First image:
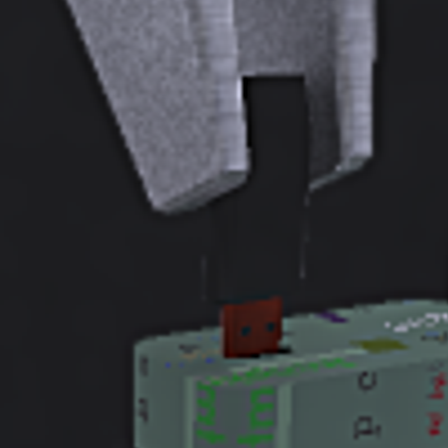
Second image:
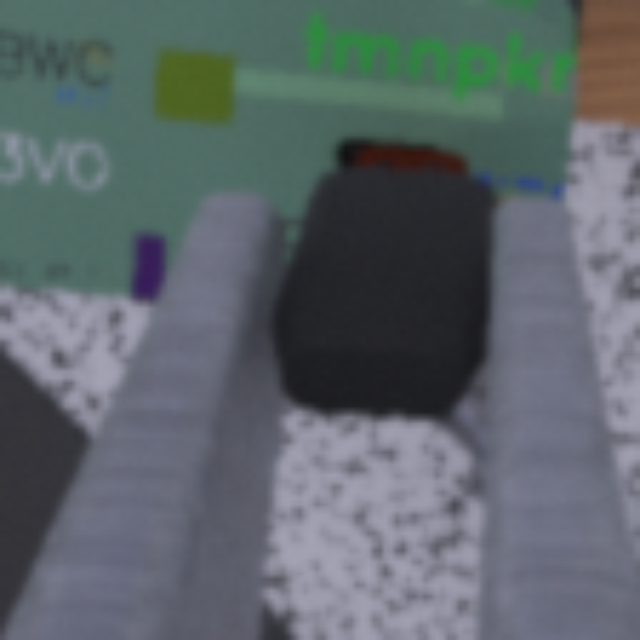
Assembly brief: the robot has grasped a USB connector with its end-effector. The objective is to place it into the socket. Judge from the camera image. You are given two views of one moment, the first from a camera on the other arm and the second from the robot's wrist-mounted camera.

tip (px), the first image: (250, 353)
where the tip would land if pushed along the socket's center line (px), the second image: (413, 162)
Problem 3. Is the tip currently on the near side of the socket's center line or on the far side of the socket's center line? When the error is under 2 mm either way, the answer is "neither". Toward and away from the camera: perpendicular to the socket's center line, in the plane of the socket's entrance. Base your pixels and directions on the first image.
neither
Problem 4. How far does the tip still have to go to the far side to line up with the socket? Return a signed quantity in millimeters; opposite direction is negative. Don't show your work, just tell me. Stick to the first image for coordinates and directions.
0.8
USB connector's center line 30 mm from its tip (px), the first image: (262, 91)
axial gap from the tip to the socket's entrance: 0.1 mm
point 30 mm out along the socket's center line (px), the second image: (346, 363)
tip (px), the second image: (413, 163)
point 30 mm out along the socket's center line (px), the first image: (275, 92)
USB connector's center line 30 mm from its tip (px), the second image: (375, 370)
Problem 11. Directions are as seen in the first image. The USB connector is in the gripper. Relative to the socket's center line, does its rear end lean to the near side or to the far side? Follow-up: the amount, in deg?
0°
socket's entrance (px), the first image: (262, 353)
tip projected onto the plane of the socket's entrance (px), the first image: (250, 354)
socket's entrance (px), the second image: (391, 158)
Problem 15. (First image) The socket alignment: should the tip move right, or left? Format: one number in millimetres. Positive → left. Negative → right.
-1.5
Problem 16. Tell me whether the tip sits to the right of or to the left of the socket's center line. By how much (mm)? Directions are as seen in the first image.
left, 1.5 mm
